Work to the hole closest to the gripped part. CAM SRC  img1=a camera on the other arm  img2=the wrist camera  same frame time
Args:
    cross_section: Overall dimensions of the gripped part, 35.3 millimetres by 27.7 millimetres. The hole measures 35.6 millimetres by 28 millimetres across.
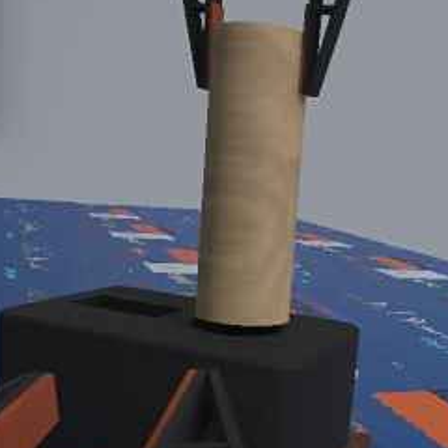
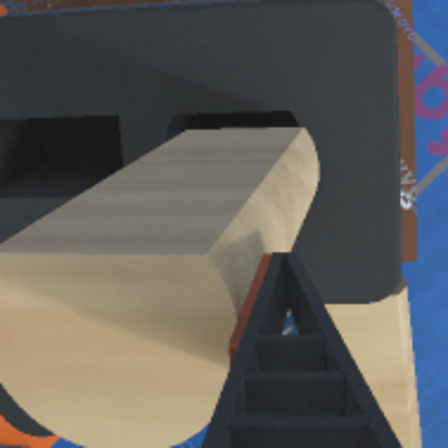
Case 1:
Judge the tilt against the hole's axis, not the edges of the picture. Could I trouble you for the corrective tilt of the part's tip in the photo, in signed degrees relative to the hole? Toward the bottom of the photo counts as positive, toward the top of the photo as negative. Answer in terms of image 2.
-2°
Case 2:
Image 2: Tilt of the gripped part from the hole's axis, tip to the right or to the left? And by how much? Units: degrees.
1° right
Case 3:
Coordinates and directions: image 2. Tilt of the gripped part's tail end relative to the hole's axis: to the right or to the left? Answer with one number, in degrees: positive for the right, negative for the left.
-1
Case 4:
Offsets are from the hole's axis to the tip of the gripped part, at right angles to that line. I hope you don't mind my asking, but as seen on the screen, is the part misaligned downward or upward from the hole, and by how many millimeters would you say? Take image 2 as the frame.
Downward, 3.1 mm
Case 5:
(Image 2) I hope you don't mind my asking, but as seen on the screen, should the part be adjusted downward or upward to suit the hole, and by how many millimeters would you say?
Upward, 3.1 mm
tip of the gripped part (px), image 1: (242, 316)
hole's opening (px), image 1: (236, 324)
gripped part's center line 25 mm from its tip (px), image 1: (246, 251)
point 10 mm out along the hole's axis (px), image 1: (238, 299)
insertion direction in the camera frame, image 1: [-0.09, 0.98, 0.15]
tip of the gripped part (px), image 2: (246, 169)
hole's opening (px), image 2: (234, 153)
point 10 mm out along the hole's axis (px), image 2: (227, 162)
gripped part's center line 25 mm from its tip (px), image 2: (226, 191)
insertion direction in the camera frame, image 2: [0.00, -0.21, 0.98]
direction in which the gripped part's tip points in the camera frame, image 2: [0.03, -0.17, 0.98]
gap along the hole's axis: 4.3 mm
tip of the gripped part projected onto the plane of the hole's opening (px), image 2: (249, 165)
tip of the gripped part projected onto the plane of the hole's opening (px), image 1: (241, 327)
